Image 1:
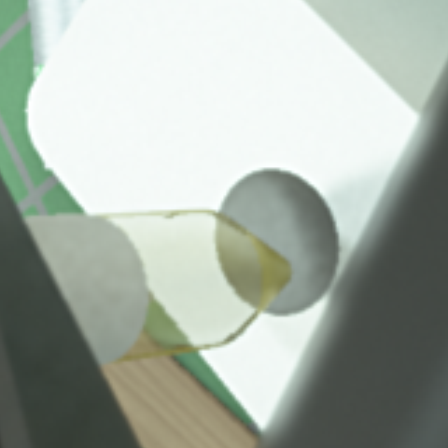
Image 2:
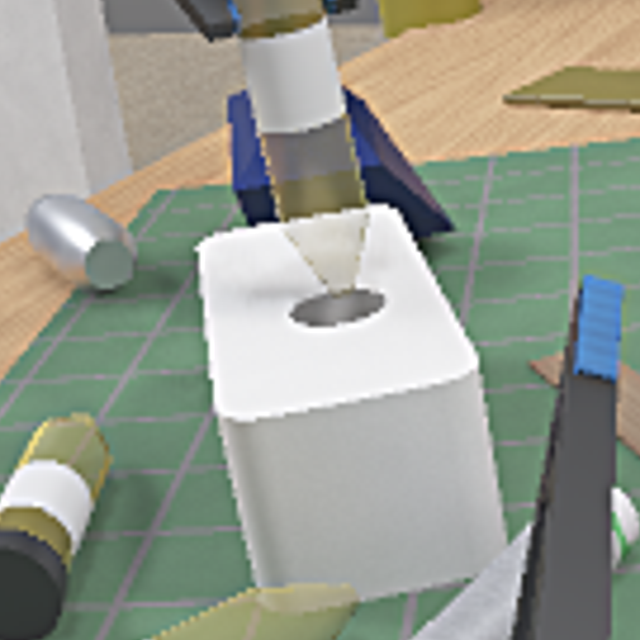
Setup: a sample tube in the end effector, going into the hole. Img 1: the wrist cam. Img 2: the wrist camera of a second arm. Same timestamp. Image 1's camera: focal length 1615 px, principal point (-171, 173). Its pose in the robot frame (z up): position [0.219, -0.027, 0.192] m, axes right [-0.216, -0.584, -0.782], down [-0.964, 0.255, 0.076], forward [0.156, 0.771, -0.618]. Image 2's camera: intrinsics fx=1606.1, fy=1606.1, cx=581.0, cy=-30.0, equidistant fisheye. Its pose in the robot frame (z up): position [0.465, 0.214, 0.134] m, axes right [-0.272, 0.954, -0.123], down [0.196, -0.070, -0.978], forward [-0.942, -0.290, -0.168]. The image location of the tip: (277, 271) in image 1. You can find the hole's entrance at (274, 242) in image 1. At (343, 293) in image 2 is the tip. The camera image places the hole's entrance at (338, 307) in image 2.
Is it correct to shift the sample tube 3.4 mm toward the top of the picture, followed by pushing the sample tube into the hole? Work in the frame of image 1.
Not yet. Tilt the sample tube's tail end 3 degrees toward the bottom of the picture and 2 degrees further from the camera, pivoting on its tip. Then make that move, and slide it straight in.
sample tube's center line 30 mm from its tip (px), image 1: (107, 287)
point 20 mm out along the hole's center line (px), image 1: (162, 260)
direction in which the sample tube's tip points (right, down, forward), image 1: [0.77, -0.02, 0.64]
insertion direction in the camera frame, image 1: [0.78, -0.08, 0.62]
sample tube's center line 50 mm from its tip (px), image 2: (279, 22)
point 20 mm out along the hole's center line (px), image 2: (319, 200)
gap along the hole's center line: 1.3 mm
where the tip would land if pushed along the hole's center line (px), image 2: (344, 300)
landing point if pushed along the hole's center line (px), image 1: (284, 270)

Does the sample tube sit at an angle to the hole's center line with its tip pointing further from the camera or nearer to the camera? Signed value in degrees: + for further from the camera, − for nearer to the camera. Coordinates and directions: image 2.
1

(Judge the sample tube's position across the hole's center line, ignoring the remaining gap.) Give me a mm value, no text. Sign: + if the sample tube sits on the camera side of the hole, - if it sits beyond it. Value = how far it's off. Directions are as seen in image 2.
-3.2

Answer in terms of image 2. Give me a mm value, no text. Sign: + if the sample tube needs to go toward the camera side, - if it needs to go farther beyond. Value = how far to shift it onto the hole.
3.2
